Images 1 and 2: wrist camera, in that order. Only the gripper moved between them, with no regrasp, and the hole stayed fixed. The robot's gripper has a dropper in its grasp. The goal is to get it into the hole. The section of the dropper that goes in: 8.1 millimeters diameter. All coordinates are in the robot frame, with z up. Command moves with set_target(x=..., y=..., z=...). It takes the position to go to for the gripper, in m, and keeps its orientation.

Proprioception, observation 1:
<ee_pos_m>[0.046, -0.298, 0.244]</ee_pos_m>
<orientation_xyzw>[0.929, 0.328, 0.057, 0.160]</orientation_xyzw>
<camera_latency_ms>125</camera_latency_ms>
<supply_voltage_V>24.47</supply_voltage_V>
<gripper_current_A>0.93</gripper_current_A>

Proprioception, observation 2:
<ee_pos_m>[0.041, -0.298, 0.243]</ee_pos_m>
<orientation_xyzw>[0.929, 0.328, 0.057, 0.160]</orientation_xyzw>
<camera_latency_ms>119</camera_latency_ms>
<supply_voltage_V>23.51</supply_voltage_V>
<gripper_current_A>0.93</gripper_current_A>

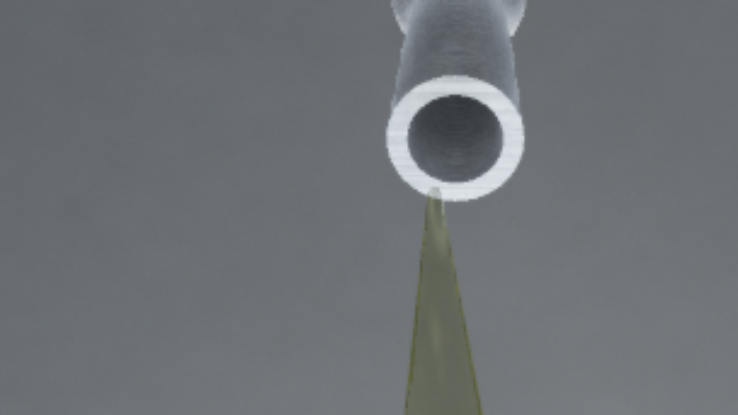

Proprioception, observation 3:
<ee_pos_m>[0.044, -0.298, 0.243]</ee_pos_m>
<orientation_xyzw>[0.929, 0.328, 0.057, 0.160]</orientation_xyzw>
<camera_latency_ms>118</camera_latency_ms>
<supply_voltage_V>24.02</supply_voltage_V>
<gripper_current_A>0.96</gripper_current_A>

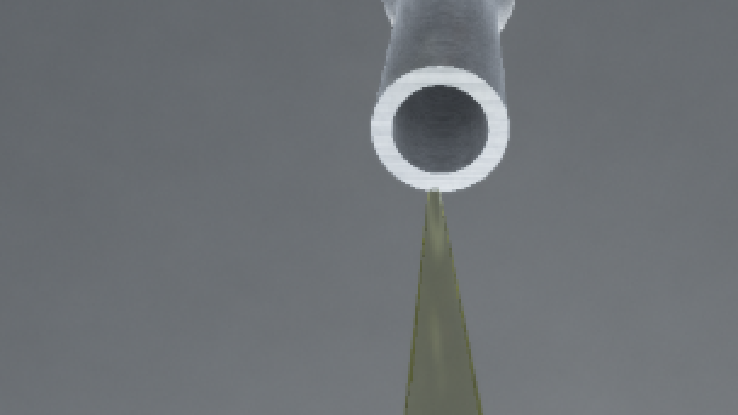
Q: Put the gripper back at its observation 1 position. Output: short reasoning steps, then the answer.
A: Now at [0.044, -0.298, 0.243]
Move by [0.002, 0.000, 0.001]
x: 0.044 + 0.002 = 0.046
y: -0.298 + 0.000 = -0.298
z: 0.243 + 0.001 = 0.244
=> set_target(x=0.046, y=-0.298, z=0.244)
